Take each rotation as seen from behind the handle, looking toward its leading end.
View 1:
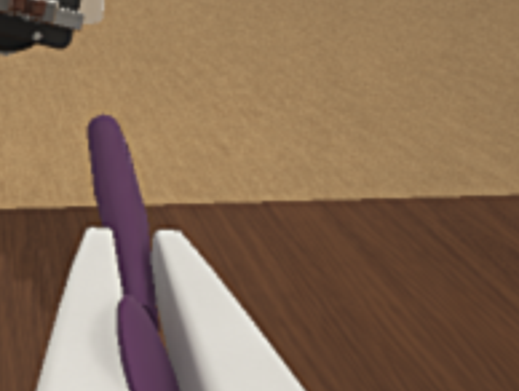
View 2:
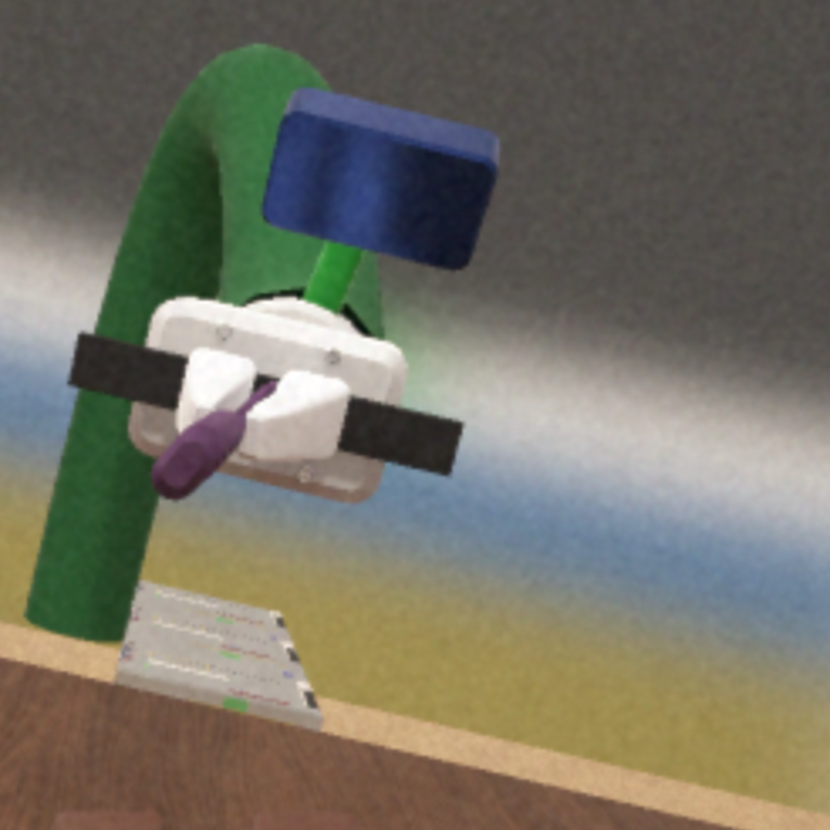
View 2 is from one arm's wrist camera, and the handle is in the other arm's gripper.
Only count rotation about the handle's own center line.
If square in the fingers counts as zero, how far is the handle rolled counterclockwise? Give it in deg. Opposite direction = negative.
27
